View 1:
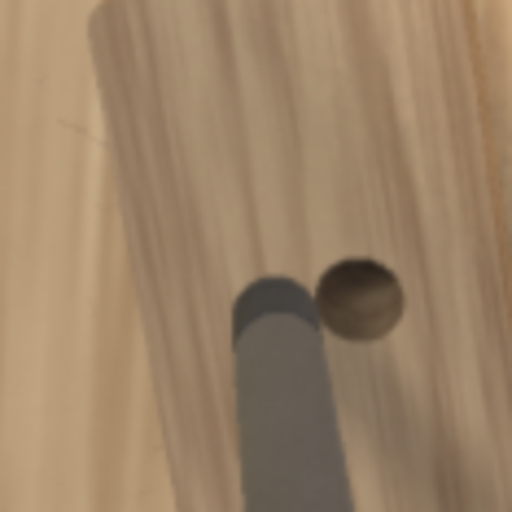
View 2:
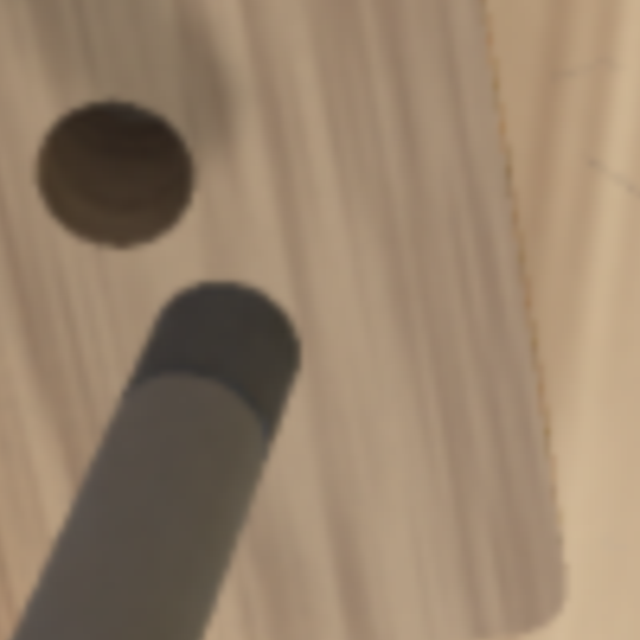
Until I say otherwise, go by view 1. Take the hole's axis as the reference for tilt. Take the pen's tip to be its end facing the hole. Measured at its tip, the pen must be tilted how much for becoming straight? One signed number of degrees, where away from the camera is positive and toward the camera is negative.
-5°

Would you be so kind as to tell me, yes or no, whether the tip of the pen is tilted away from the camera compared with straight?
Yes

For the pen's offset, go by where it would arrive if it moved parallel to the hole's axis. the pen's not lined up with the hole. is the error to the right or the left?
to the left

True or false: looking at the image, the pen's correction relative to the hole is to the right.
True

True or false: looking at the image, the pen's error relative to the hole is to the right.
False

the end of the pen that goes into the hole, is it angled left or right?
left

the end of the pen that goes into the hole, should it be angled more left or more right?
right

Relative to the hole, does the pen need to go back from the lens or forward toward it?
Back from the lens, 3 mm.

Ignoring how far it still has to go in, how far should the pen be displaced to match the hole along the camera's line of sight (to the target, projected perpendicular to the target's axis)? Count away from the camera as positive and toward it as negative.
+3 mm

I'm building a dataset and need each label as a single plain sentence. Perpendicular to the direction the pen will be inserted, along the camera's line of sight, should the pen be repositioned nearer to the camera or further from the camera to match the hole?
It should be repositioned further from the camera.
